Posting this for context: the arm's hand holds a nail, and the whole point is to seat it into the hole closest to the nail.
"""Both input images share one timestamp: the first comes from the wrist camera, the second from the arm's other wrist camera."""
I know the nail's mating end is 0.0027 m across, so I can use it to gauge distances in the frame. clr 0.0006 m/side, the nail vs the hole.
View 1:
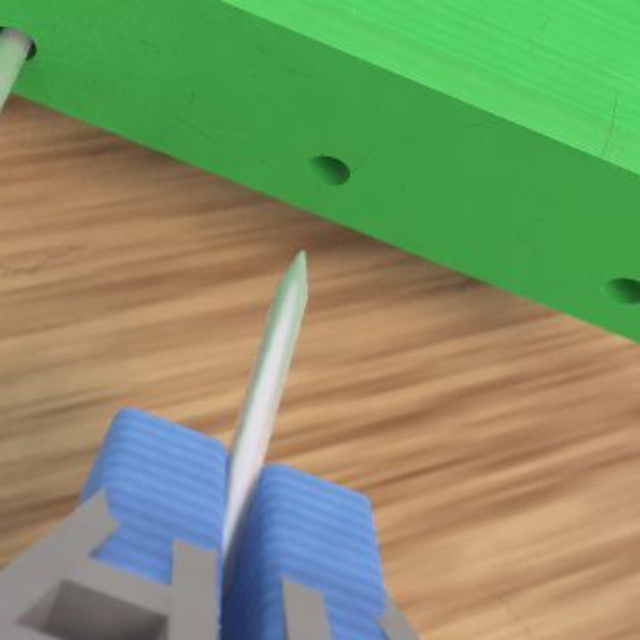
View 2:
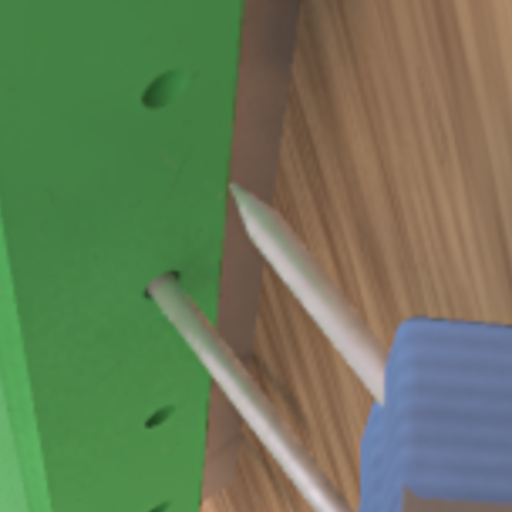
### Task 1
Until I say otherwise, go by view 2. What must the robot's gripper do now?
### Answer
It's lined up and straight, so push it straight in.
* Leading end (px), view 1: [302, 252]
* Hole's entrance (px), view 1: [327, 171]
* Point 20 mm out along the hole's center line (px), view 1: [275, 364]
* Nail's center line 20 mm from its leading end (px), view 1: [243, 466]
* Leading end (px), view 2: [232, 184]
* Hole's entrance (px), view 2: [165, 89]
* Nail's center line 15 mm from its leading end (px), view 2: [353, 338]
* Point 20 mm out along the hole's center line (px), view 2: [323, 288]
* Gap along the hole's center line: 9.3 mm
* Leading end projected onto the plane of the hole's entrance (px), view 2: [161, 94]
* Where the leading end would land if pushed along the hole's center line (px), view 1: [325, 167]
